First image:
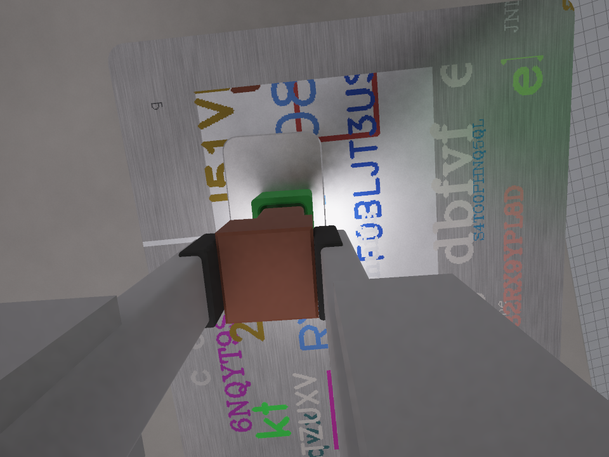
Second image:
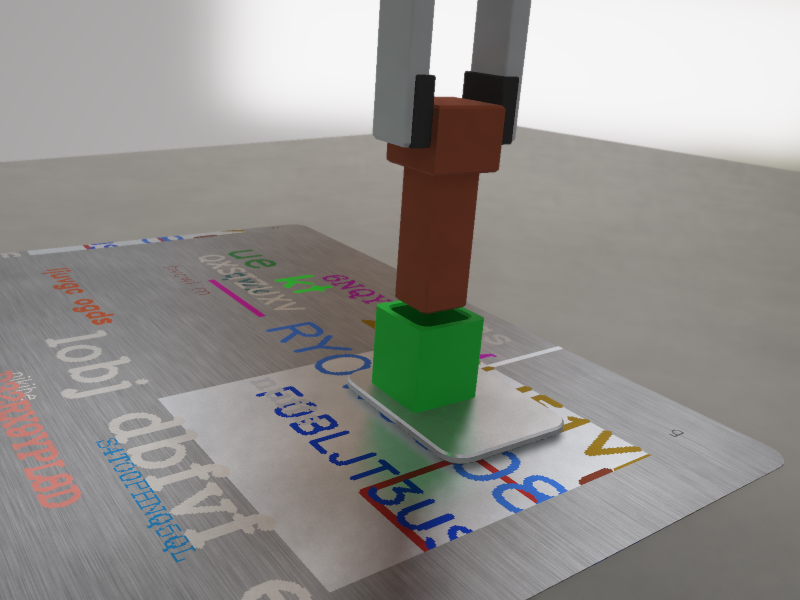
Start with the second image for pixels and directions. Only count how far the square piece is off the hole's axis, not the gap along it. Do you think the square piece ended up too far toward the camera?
Yes
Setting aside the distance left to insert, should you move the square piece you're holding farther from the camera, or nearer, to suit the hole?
Farther
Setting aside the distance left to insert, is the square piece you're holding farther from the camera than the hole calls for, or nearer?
Nearer
